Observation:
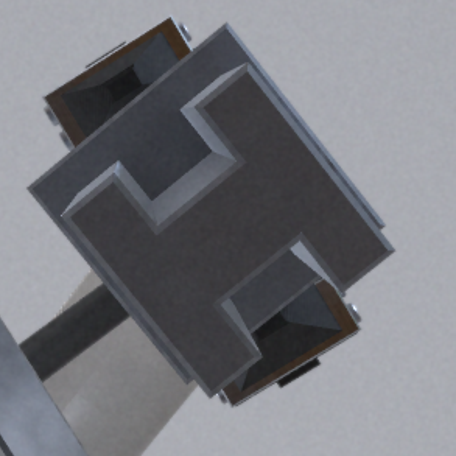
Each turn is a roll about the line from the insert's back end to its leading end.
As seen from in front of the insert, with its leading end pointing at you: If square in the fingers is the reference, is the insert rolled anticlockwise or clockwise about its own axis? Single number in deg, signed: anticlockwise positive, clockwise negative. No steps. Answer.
+7
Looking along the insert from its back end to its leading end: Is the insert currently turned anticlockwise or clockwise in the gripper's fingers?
clockwise
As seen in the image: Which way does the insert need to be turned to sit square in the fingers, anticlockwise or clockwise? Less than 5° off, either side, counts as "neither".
clockwise
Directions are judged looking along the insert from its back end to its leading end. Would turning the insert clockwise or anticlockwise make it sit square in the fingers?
anticlockwise
